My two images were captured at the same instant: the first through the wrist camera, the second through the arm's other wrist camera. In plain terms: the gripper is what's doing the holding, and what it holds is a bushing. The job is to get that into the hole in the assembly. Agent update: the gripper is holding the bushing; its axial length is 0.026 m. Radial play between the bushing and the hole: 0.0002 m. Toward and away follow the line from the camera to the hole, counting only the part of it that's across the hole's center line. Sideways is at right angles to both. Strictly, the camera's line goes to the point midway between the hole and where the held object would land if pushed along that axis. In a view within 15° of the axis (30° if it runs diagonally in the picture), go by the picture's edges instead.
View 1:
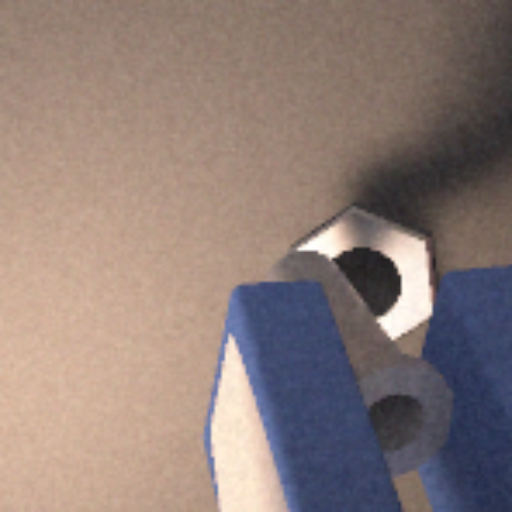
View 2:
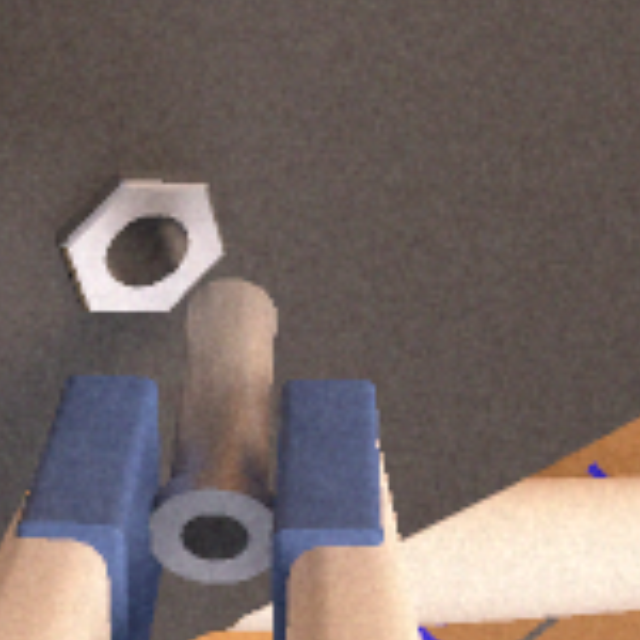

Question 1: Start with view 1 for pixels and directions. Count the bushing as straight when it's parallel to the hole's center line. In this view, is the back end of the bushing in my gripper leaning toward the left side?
No
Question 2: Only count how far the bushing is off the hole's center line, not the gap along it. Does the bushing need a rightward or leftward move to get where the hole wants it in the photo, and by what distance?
Rightward, 4.6 mm
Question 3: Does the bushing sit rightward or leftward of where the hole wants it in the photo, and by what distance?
Leftward, 4.6 mm
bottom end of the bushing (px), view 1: [301, 286]
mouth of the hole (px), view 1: [361, 285]
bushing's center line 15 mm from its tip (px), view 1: [349, 359]
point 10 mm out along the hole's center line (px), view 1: [342, 324]
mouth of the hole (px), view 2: [147, 251]
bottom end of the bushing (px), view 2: [231, 312]
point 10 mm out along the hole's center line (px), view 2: [193, 322]
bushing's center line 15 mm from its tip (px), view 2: [222, 434]
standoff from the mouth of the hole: 7.7 mm
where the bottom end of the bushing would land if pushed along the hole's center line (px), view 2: [195, 259]
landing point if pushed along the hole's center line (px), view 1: [318, 258]
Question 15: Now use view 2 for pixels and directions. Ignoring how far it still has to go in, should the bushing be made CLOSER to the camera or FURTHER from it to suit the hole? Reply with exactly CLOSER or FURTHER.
CLOSER
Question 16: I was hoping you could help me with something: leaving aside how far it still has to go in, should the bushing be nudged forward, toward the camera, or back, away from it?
forward
